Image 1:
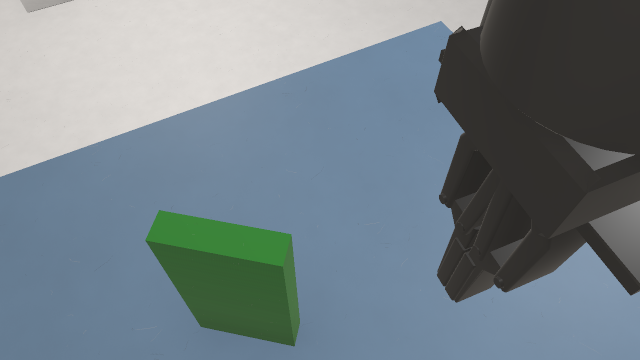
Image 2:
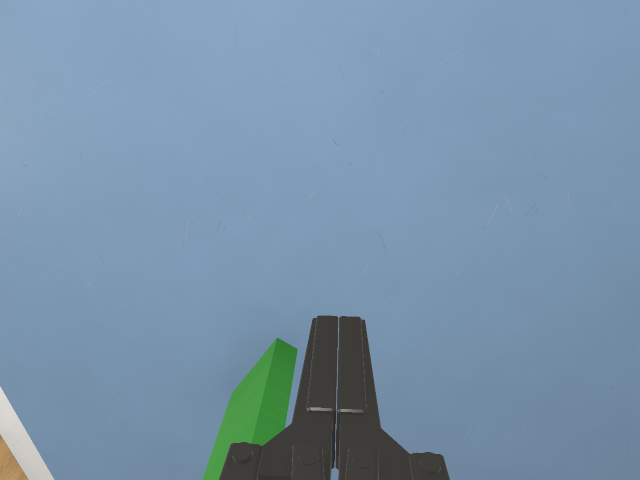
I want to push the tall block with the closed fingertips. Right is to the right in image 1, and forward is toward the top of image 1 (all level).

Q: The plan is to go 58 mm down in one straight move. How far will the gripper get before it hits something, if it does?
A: All the way
